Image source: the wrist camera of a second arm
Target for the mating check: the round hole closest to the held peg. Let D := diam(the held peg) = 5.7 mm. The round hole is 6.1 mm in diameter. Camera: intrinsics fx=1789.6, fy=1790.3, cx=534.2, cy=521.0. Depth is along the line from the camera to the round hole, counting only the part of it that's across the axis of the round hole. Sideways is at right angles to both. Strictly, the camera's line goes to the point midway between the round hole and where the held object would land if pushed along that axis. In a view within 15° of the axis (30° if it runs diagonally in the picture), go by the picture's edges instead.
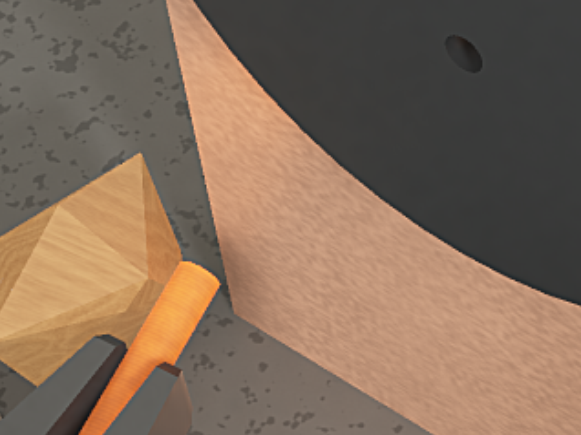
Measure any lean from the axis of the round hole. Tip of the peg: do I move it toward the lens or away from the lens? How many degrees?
Away from the lens, 5°

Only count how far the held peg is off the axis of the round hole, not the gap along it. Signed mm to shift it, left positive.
-5.5 mm

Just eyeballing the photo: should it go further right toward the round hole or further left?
It should go further right.

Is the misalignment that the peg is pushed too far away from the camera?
Yes

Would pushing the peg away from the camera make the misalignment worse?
Yes

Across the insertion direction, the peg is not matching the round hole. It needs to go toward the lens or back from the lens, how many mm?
Toward the lens, 8.3 mm.

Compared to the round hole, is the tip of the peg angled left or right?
Left.
